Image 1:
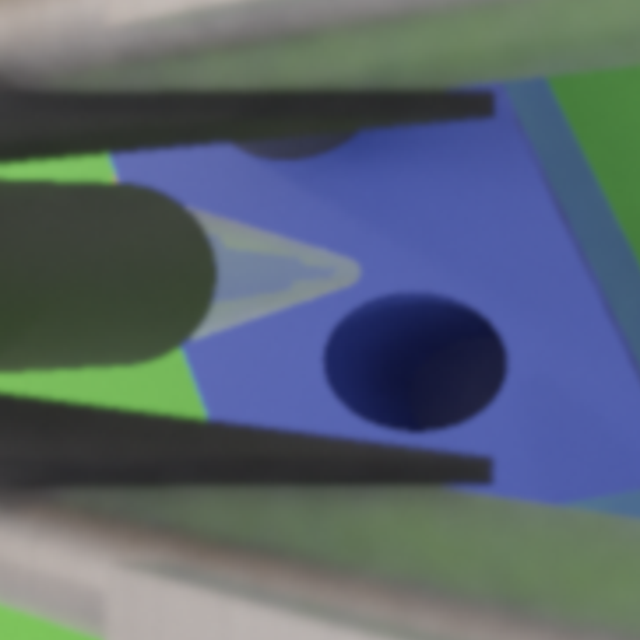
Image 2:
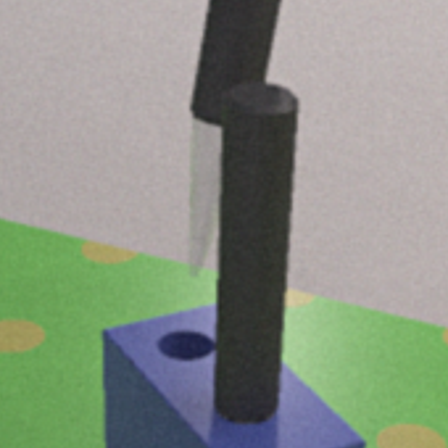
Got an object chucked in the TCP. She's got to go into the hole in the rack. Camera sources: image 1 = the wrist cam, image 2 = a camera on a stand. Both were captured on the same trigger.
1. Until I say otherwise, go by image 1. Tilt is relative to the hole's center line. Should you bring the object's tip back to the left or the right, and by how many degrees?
The left, 12°
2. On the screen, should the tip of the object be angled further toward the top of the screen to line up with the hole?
No
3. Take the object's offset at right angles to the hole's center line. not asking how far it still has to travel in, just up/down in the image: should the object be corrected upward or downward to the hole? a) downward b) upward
a
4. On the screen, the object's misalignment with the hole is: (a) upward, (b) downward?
(a) upward
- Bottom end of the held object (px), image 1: (342, 271)
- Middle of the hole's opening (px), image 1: (412, 361)
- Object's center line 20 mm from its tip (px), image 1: (200, 273)
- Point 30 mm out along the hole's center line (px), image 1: (308, 312)
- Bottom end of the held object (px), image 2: (193, 274)
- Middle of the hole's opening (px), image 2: (185, 345)
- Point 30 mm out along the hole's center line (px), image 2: (188, 210)
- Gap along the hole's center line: 19 mm
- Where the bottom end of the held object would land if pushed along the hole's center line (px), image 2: (192, 357)
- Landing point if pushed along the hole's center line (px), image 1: (404, 305)
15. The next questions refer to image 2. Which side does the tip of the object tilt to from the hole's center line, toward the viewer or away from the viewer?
Toward
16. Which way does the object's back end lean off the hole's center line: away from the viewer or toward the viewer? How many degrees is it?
10 degrees away
